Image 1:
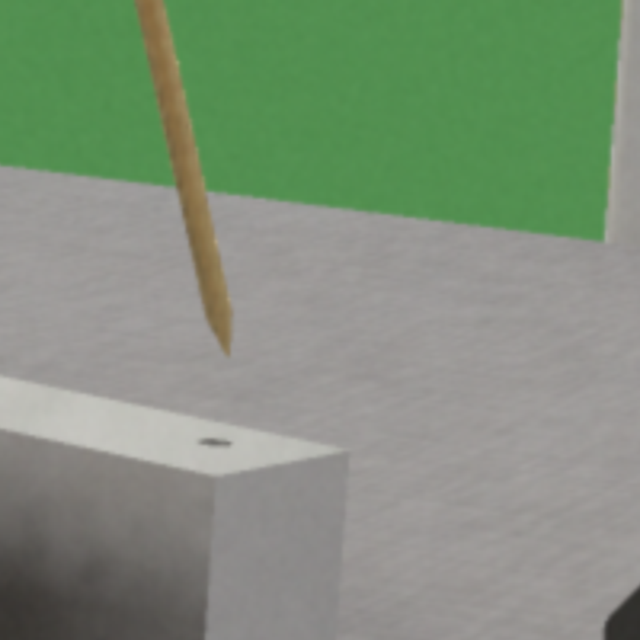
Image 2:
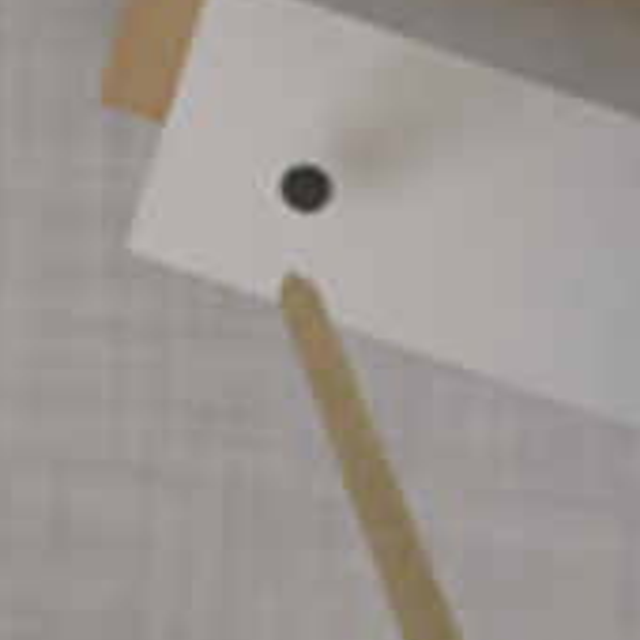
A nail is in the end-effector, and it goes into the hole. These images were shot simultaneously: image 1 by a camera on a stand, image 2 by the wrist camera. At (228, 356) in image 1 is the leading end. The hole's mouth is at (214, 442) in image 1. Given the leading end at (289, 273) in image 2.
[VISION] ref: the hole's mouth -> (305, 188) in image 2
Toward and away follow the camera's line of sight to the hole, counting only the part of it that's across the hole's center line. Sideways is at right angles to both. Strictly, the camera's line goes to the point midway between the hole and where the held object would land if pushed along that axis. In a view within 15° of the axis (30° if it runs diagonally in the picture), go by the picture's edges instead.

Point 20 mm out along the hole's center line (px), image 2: (237, 353)
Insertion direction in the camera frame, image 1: [-0.08, 0.99, 0.15]
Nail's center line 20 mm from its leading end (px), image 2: (358, 451)
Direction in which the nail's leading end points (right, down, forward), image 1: [0.21, 0.97, 0.09]
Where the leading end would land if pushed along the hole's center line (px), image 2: (308, 226)
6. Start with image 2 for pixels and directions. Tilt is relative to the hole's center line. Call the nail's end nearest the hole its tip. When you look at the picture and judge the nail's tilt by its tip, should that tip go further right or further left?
The tip should go further right.
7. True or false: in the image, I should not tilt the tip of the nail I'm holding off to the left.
True
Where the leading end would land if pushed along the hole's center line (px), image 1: (222, 438)
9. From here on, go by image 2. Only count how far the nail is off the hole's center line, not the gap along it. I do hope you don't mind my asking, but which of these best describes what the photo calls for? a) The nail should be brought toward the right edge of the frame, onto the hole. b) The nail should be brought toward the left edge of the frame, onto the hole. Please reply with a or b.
b
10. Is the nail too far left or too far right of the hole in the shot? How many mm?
Right, 0.8 mm
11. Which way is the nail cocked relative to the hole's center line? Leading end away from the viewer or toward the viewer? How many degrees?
7° away
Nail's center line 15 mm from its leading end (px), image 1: (184, 158)
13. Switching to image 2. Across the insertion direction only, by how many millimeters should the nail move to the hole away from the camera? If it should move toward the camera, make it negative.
-1.9 mm
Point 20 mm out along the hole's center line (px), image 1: (232, 174)
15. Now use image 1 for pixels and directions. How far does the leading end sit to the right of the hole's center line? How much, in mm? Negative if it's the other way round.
0.6
